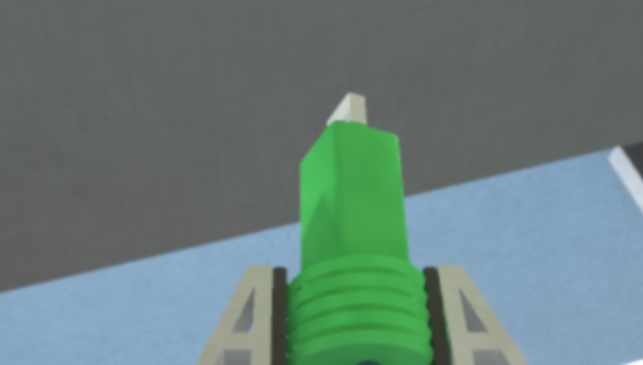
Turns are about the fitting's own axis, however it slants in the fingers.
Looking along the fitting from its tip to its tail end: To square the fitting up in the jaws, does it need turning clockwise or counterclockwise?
clockwise
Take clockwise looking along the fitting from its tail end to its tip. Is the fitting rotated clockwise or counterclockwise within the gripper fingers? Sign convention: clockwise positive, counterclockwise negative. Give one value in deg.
23
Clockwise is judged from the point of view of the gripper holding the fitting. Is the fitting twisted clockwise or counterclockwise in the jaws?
clockwise
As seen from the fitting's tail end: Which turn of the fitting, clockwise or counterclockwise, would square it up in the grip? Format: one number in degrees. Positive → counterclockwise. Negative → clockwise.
23
